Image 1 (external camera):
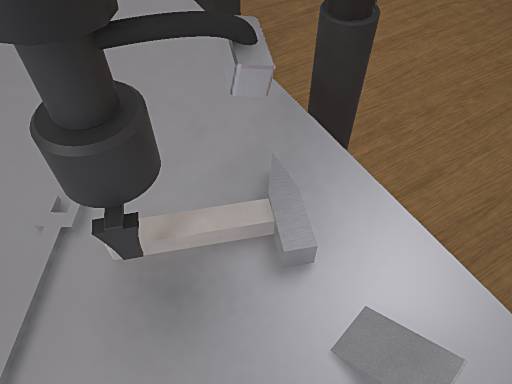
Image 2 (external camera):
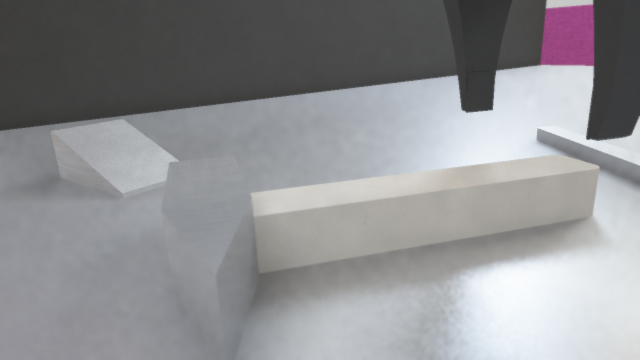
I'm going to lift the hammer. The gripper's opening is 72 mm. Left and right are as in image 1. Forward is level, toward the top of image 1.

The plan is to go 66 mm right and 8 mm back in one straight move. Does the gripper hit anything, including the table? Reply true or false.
false
